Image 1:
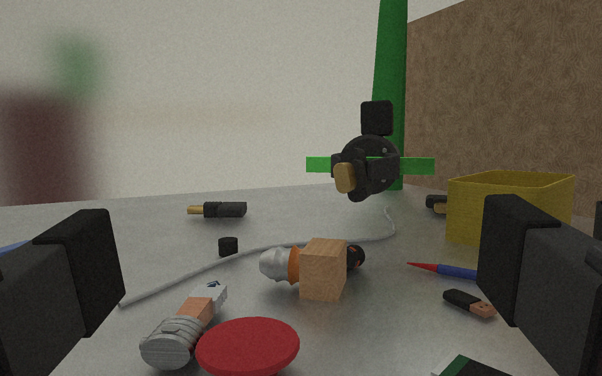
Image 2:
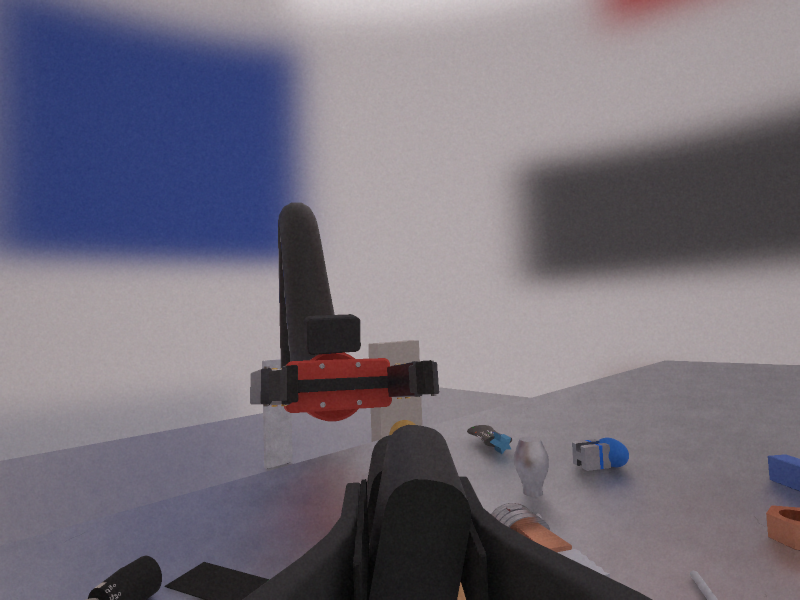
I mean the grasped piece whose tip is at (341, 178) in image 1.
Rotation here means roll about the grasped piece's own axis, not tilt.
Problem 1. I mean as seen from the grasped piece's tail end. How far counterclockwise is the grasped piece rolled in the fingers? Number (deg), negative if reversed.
-12
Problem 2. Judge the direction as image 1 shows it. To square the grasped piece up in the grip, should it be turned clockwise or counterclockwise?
clockwise
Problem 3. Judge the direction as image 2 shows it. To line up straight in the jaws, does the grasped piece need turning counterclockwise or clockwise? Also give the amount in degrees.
12° counterclockwise
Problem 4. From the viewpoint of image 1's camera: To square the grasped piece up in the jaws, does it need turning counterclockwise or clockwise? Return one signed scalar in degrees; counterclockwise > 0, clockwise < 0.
-12
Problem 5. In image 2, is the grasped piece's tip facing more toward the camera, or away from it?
away
